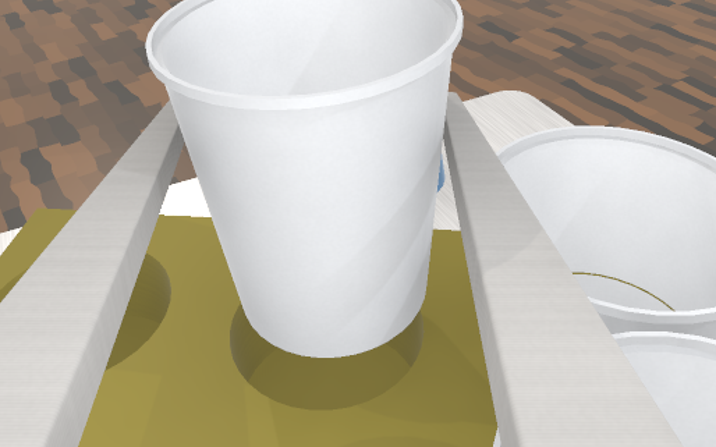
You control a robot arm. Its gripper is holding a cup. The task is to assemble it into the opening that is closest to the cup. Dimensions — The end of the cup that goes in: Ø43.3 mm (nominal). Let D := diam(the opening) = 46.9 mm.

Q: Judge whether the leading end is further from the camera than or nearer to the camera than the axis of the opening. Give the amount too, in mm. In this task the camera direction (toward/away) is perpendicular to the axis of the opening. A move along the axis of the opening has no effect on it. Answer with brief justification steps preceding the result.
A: Leading end at (334, 282), opening at (326, 325)
Gap along the axis ≈ 13.0 mm
Pushed straight in, it lands at (336, 322)
Its miss has a component of 1.9 px further from the camera
Scale that way ≈ 3.19 px/mm
Offset = 1.9 / 3.19 = 0.6 mm
So: 0.6 mm further
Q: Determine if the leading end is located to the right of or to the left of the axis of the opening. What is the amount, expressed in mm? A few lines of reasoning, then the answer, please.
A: Leading end at (334, 282), opening at (326, 325)
Gap along the axis ≈ 13.0 mm
Pushed straight in, it lands at (336, 322)
Its miss has a component of 9.8 px to the right
Scale that way ≈ 4.13 px/mm
Offset = 9.8 / 4.13 = 2.4 mm
So: 2.4 mm right
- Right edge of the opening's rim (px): (422, 317)
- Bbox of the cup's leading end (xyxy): [242, 222, 426, 357]
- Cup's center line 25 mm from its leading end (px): (324, 197)
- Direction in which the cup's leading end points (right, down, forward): [0.07, 0.89, 0.46]
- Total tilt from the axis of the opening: 2 degrees
